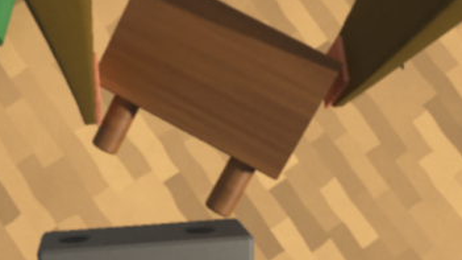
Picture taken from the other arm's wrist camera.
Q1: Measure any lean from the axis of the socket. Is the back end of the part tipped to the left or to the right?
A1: right
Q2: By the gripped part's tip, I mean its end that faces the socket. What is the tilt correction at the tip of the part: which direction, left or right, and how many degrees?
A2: Right, 30.4°
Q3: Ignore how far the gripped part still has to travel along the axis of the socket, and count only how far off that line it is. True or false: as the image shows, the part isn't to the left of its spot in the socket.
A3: True
